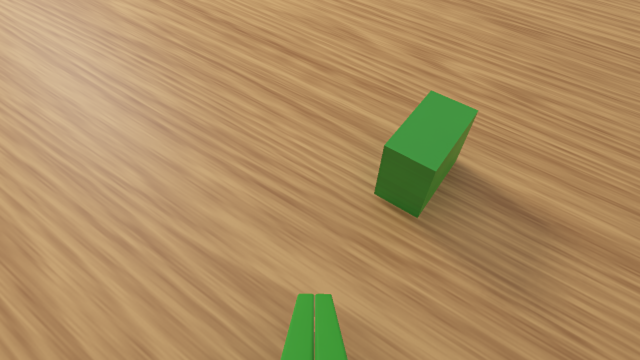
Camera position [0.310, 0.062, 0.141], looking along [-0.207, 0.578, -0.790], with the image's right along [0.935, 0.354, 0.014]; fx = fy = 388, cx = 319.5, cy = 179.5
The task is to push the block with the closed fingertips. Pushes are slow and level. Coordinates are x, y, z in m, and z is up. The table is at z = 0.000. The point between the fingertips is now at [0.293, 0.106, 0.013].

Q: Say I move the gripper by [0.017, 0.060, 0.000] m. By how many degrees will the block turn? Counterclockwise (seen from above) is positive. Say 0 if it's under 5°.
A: 0
